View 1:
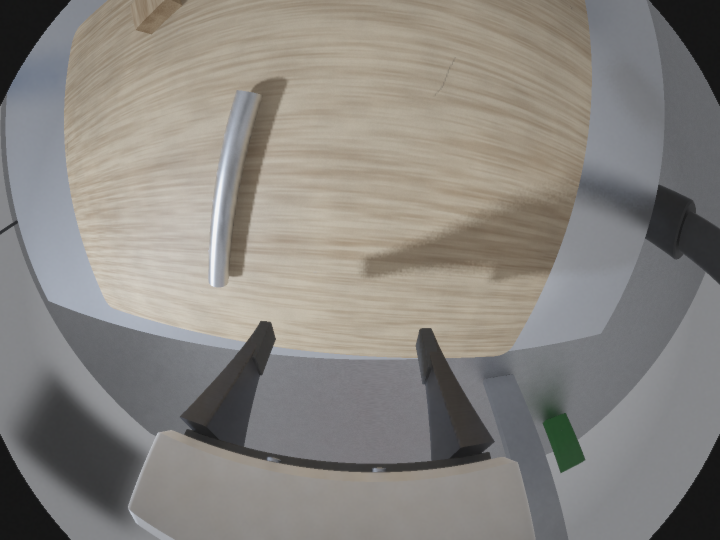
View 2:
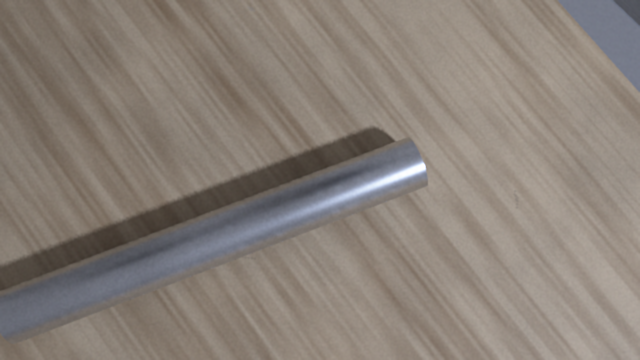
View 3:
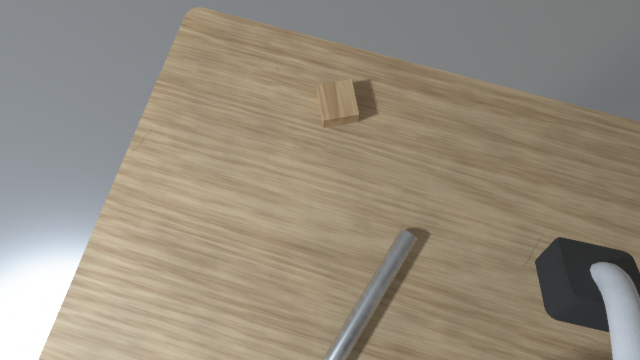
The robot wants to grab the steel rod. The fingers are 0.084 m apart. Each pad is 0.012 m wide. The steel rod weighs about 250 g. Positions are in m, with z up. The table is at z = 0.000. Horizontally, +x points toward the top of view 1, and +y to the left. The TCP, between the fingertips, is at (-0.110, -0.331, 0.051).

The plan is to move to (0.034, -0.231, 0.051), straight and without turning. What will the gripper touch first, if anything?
Nothing

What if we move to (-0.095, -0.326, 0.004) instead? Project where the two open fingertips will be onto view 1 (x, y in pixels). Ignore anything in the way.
(284, 269) and (403, 273)

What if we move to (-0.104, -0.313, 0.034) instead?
(255, 303) and (386, 310)

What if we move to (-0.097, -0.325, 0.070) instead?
(249, 336) and (416, 346)
